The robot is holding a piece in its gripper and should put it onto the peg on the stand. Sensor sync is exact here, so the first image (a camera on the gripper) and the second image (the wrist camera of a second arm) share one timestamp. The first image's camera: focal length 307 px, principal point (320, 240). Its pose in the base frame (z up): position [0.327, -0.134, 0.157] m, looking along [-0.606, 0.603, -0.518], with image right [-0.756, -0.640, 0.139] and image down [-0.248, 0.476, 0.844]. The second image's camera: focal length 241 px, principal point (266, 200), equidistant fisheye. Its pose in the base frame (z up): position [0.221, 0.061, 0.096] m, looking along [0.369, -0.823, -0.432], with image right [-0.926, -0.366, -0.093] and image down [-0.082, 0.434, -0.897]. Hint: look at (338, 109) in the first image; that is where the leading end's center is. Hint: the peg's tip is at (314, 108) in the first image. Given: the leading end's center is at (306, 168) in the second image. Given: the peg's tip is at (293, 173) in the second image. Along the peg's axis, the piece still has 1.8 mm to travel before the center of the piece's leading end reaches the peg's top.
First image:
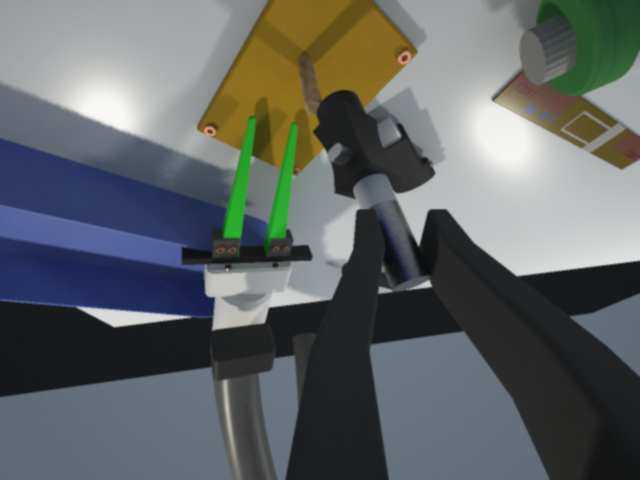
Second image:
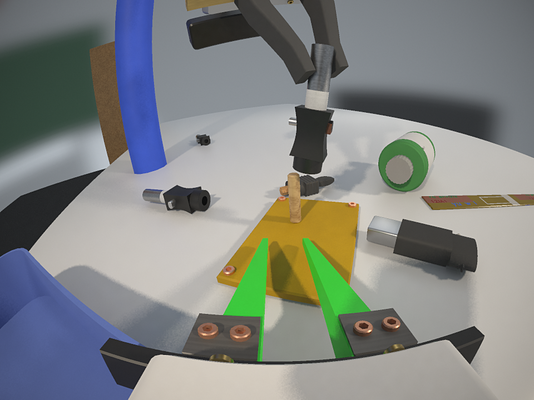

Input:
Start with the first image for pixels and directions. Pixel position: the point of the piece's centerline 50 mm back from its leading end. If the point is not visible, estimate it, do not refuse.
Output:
(379, 207)
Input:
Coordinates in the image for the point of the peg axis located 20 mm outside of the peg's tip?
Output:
(321, 139)
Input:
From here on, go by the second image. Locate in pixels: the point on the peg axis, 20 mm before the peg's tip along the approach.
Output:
(291, 143)
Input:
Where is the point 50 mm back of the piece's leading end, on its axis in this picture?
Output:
(317, 92)
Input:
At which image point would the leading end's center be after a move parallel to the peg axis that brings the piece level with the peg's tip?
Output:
(307, 171)
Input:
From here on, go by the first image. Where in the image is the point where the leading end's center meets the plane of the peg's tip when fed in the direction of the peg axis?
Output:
(337, 106)
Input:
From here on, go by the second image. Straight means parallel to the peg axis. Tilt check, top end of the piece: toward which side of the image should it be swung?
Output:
Left
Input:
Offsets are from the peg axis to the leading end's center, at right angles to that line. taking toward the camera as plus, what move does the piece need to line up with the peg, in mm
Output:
+4.0 mm
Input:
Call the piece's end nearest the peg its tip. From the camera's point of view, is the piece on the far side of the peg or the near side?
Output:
The far side
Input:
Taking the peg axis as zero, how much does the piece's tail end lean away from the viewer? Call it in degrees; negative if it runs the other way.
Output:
-3
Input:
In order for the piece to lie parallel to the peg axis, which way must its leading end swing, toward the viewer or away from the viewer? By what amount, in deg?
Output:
Toward, 3°
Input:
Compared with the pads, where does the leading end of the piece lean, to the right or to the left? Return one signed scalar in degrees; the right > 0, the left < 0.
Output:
-16
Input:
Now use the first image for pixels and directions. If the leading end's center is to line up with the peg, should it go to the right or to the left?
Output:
Left
